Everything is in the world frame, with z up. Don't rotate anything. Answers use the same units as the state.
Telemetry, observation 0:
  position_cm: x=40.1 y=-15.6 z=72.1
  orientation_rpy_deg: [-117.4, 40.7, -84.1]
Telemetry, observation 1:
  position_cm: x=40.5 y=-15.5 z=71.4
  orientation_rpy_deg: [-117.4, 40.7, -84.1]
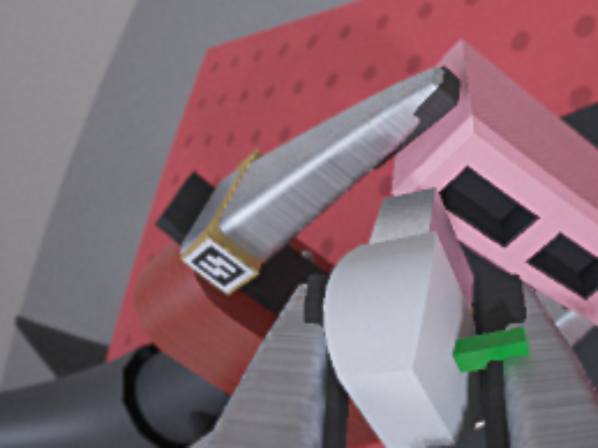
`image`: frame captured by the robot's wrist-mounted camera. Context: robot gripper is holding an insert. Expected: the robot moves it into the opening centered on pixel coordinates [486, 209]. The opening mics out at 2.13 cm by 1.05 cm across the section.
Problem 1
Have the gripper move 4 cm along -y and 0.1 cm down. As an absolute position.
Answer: x=40.5 y=-19.5 z=71.3

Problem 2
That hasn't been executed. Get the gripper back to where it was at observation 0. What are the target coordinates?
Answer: x=40.1 y=-15.6 z=72.1
